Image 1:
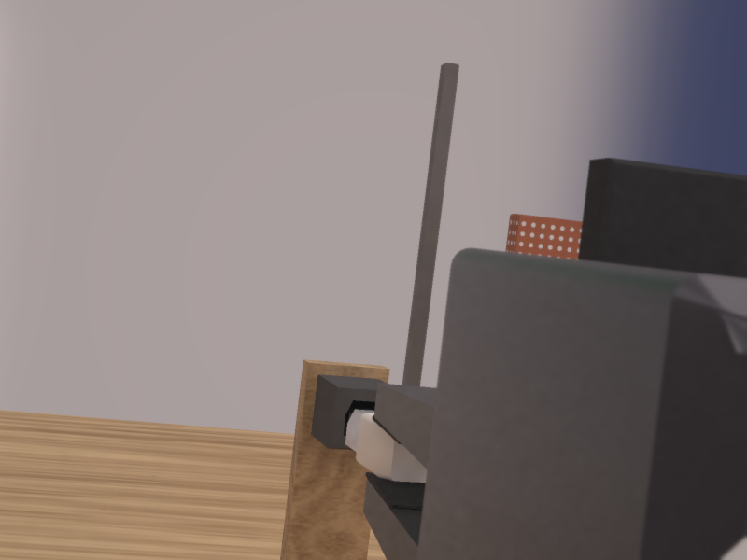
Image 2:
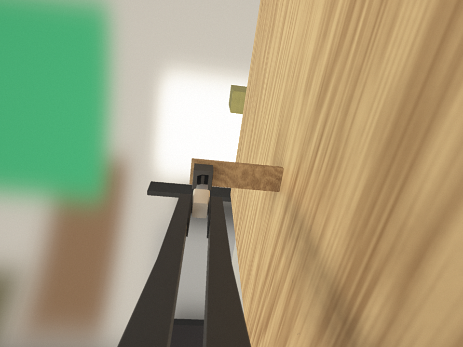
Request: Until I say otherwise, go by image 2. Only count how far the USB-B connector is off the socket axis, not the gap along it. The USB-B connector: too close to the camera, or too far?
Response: Too far
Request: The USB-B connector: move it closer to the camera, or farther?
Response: Closer
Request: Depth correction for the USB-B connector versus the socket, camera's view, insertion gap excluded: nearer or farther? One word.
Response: nearer
